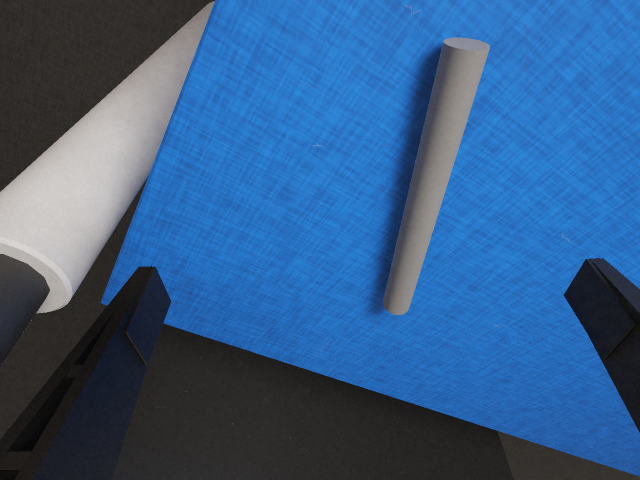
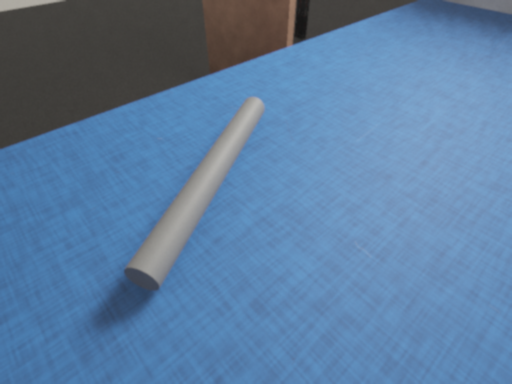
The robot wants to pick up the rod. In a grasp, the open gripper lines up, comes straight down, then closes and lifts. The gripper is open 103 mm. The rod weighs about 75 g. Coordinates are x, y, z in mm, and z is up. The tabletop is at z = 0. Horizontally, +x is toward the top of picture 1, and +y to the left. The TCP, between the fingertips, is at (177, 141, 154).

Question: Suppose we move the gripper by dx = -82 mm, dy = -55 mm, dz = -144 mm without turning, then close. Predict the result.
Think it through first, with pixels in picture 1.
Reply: Open fingertips: (342, 206) and (495, 203)
Their height above the table: 10 mm
Way in: clear.
The fingers overlap it by 12 mm from their tips.
Width at the pads: 23 mm
Once gripped, the pads press on it head-on.
Weight: about 75 g
Center of mass: (421, 208), 2 mm horizontally from the middle of where it's gripped
The pads can hold that.
Answer: It's held firmly, and lifts cleanly.

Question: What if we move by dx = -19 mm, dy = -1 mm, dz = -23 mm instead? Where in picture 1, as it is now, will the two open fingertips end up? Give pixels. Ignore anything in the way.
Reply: (204, 269) and (515, 263)

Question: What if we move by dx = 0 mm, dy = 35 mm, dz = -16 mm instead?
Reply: (60, 241) and (421, 235)

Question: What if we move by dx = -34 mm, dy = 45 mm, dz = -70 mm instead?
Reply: (134, 218) and (361, 214)
